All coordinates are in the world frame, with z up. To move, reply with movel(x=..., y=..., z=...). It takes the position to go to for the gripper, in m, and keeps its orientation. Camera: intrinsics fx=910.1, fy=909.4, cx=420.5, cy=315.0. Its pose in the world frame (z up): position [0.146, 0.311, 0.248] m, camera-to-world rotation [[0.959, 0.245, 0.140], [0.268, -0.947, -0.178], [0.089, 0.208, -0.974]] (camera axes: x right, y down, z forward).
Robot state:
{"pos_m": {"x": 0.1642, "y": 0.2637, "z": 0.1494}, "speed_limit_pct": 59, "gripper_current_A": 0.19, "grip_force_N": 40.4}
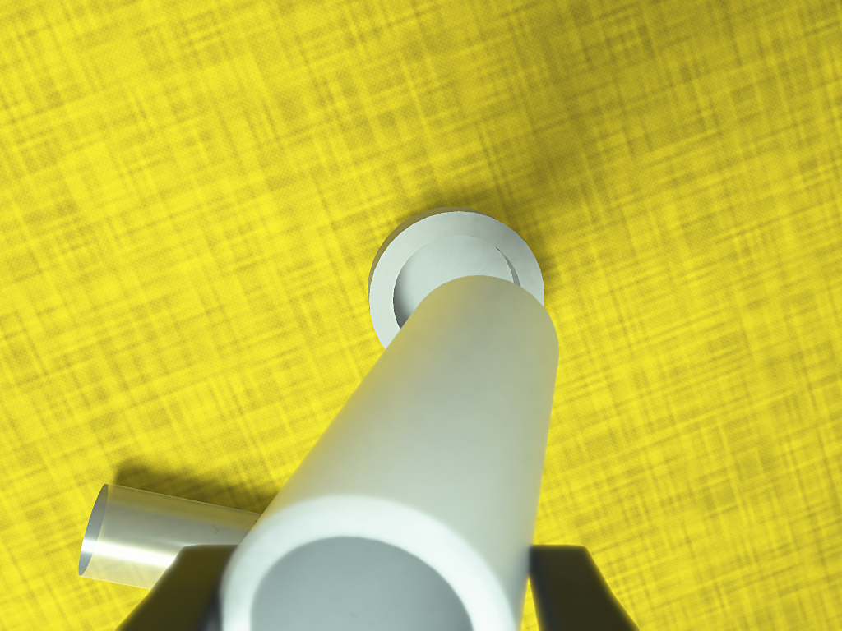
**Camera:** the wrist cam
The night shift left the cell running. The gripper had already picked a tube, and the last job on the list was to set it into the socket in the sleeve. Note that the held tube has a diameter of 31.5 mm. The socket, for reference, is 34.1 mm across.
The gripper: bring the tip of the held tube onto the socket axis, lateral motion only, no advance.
movel(x=0.1668, y=0.2639, z=0.1494)

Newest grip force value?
40.4 N

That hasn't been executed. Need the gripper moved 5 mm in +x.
movel(x=0.1692, y=0.2637, z=0.1494)
